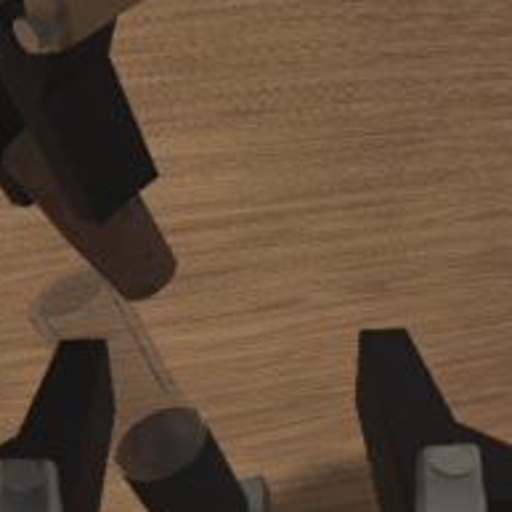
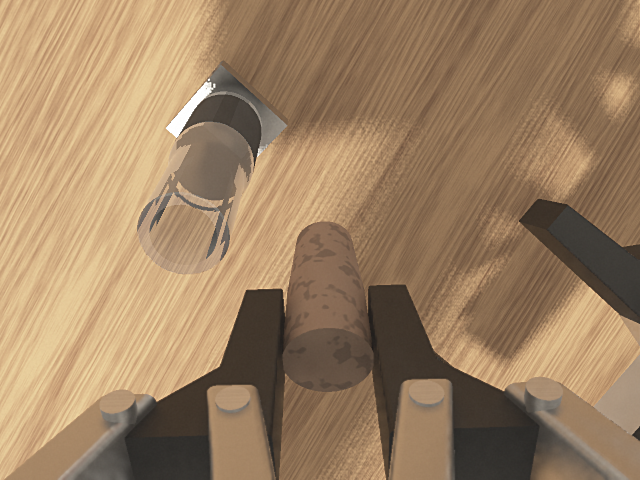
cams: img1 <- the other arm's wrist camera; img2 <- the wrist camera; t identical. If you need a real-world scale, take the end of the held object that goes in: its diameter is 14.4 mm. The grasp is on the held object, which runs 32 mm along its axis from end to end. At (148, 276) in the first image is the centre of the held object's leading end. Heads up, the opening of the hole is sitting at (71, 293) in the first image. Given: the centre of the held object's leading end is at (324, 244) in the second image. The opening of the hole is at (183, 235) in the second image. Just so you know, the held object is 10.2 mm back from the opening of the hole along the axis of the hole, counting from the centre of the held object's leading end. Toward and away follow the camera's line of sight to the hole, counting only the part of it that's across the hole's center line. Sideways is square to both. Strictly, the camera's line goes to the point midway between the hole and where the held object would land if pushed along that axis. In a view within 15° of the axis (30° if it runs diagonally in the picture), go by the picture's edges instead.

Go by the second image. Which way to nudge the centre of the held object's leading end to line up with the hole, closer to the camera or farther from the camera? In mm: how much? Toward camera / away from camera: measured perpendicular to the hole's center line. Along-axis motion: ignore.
farther, 9.6 mm
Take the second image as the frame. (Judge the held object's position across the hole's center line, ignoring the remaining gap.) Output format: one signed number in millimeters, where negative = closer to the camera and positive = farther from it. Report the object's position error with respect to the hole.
-9.6
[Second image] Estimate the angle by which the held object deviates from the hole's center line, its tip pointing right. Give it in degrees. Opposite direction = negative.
-2.1
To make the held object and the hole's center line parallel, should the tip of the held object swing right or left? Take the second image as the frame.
right
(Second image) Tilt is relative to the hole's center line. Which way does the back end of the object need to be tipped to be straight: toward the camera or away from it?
The back end needs to be tipped toward the camera.
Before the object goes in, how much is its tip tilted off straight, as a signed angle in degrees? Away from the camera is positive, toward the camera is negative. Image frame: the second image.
-8.7°
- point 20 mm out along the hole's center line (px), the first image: (26, 216)
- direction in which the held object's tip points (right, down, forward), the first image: [0.46, 0.66, 0.59]
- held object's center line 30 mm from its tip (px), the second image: (327, 350)
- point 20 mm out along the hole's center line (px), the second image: (164, 281)
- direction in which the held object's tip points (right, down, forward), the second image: [0.00, -0.61, 0.79]
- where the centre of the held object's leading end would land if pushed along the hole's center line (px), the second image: (323, 222)
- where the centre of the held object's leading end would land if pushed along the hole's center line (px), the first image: (171, 320)
